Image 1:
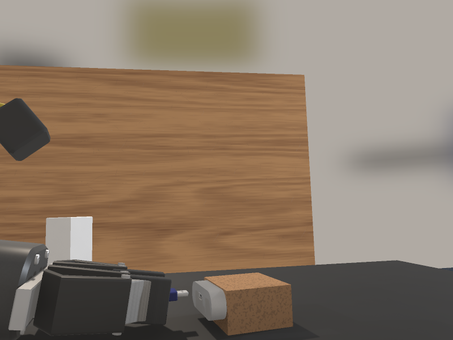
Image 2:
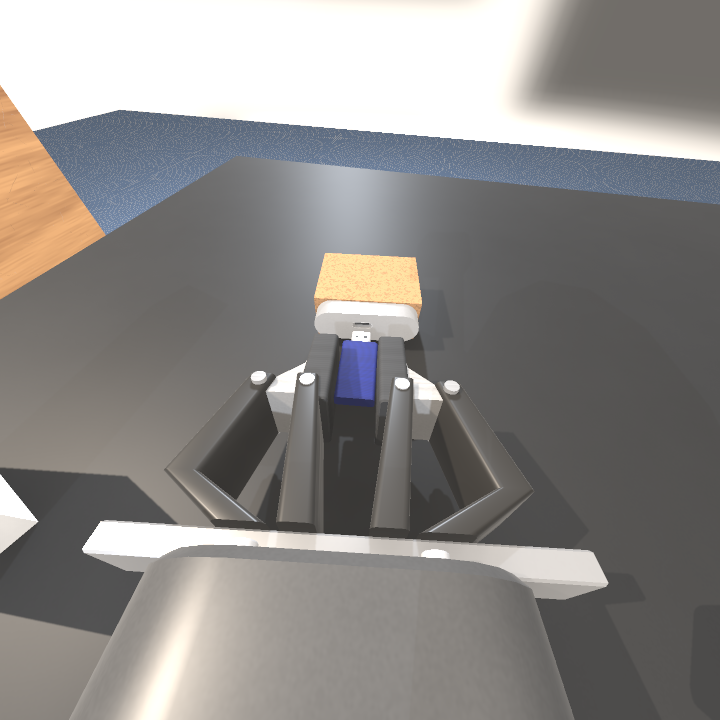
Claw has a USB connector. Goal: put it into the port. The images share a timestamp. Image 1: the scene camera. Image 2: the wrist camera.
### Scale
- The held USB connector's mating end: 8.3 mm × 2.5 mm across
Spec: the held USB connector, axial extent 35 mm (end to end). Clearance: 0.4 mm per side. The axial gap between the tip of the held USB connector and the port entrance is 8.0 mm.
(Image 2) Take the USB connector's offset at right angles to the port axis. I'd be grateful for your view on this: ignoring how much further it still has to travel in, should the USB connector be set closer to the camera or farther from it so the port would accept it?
farther
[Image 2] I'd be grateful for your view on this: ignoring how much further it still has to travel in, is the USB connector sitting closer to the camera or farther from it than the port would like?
closer
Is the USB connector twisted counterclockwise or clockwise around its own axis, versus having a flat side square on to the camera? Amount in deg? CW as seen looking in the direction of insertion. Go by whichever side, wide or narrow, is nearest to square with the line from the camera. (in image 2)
counterclockwise, 3.4°
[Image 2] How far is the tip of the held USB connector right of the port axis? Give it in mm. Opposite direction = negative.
0.1
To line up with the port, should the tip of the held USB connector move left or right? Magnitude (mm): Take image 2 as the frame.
left, 0.1 mm
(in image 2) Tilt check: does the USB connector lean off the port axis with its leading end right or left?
right
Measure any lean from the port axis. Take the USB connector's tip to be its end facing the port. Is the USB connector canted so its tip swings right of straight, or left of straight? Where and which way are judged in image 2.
Right
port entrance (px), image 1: (200, 296)
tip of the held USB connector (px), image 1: (187, 292)
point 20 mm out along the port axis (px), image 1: (167, 299)
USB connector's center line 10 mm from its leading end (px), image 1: (170, 294)
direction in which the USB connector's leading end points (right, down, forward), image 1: [0.96, -0.01, 0.28]
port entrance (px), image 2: (362, 325)
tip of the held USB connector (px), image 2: (361, 333)
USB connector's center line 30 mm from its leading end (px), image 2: (355, 390)
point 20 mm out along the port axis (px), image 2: (359, 358)
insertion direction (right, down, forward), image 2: [0.05, -0.77, 0.63]
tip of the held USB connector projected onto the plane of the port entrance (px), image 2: (362, 320)
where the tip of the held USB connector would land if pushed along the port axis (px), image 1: (200, 291)
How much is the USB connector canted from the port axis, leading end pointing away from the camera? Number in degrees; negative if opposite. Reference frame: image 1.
-2.0
